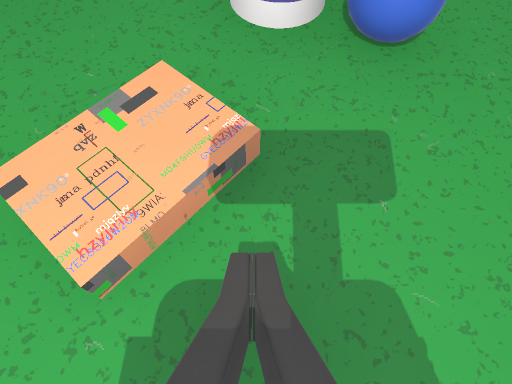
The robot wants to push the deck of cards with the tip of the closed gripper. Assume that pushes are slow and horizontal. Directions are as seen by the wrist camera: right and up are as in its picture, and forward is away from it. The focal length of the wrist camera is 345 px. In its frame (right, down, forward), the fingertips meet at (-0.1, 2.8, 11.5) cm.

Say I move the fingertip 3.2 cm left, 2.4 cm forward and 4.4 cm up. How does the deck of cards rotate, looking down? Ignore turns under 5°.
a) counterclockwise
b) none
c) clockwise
a

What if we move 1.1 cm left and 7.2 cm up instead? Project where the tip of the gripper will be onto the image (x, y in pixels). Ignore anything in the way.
(218, 59)
